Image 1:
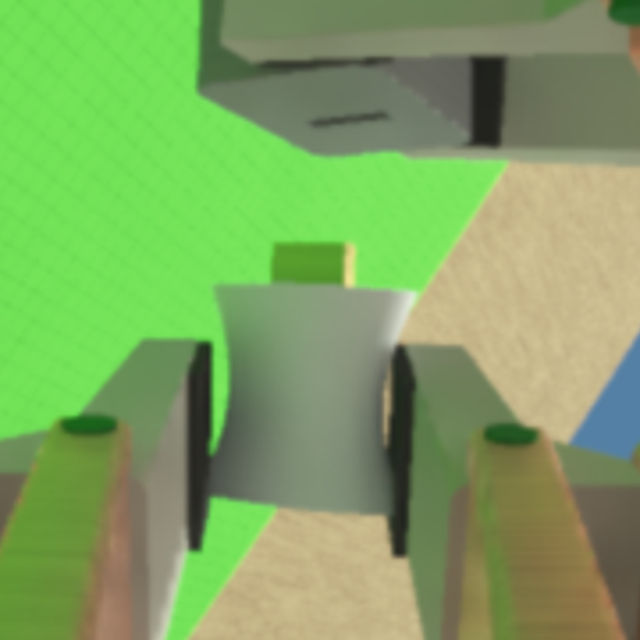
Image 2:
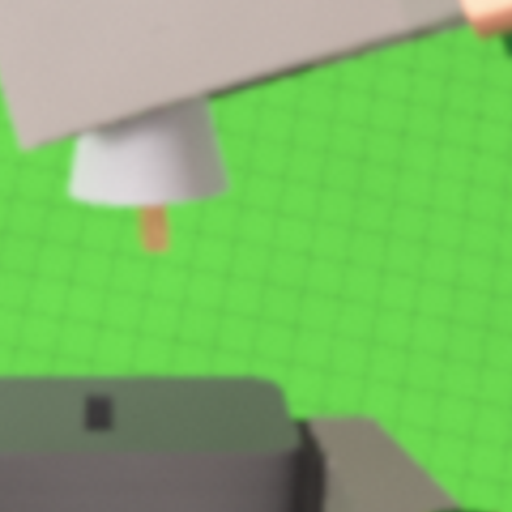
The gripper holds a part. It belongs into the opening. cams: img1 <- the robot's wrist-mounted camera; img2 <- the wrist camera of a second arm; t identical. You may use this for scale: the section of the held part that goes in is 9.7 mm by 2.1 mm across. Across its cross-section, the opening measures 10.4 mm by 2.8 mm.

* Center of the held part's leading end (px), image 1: (313, 243)
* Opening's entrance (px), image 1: (348, 119)
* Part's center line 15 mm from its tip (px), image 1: (305, 375)
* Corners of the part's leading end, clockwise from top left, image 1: (274, 242), (344, 242), (353, 244), (283, 244)
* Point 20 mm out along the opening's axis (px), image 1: (346, 285)
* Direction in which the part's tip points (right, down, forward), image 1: [0.06, -1.00, 0.04]
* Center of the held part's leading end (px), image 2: (152, 244)
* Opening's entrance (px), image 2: (98, 412)
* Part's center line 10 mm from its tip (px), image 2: (146, 137)
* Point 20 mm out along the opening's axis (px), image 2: (97, 203)
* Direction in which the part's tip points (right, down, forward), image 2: [0.06, 0.96, 0.26]
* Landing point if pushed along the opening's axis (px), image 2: (151, 405)
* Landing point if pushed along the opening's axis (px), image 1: (315, 110)
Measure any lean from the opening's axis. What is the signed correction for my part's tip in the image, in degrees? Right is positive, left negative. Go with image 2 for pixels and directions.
-3°
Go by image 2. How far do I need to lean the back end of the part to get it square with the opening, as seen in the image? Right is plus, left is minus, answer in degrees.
3°
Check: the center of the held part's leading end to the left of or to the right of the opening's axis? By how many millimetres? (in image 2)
5 mm right
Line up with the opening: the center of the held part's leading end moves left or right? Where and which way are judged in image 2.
Left
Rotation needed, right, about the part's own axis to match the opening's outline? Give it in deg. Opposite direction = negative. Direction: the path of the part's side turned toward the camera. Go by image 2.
-4
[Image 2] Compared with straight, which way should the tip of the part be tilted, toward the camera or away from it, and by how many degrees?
Away from the camera, 4°
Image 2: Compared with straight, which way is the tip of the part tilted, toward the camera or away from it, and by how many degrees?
Toward the camera, 4°
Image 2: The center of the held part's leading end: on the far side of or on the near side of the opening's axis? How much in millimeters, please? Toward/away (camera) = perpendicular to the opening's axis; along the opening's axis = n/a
2 mm to the far side
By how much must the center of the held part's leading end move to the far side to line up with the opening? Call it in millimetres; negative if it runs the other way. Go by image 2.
-2
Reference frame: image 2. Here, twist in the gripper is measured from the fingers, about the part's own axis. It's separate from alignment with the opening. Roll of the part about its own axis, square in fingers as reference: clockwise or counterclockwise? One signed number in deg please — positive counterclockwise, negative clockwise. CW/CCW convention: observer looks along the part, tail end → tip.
30
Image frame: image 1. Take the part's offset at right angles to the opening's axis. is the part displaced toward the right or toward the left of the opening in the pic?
toward the left
